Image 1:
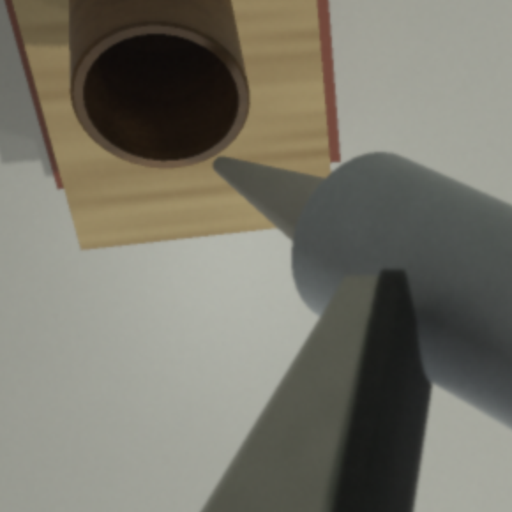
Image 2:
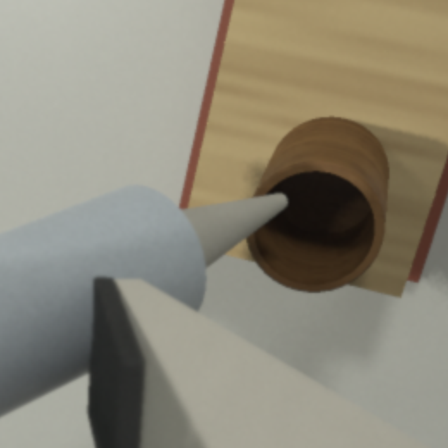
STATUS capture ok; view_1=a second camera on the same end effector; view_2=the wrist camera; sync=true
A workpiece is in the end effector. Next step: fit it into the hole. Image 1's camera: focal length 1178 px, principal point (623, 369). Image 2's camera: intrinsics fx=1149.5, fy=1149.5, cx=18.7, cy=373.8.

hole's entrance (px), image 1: (162, 99)
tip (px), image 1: (220, 164)
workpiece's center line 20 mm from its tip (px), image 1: (319, 215)
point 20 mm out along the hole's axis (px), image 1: (173, 194)
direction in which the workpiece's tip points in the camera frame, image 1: [-0.76, -0.39, 0.53]
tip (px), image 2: (281, 201)
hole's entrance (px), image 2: (313, 229)
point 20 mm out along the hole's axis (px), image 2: (302, 270)
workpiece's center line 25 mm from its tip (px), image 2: (165, 251)
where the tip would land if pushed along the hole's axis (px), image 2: (285, 188)
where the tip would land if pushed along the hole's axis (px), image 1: (215, 131)
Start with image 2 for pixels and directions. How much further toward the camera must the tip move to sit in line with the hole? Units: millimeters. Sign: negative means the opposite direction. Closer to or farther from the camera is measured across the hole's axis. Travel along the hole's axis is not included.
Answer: -5.0
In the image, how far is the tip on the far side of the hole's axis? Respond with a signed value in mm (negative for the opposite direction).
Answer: -5.0
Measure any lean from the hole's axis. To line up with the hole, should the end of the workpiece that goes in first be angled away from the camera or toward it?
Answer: away
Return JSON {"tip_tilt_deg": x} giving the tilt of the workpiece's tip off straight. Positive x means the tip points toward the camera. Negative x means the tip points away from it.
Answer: {"tip_tilt_deg": 13}
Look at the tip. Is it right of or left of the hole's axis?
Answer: left
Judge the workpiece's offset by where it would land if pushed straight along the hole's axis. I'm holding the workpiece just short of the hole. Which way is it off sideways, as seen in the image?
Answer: Left.
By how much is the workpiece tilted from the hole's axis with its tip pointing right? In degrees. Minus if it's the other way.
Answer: 29
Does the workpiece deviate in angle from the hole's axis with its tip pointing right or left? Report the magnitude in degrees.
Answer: right, 29°
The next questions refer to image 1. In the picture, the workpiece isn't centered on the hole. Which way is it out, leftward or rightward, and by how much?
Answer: Rightward, 5.8 mm
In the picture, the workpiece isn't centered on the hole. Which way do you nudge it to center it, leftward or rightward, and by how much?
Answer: Leftward, 5.8 mm
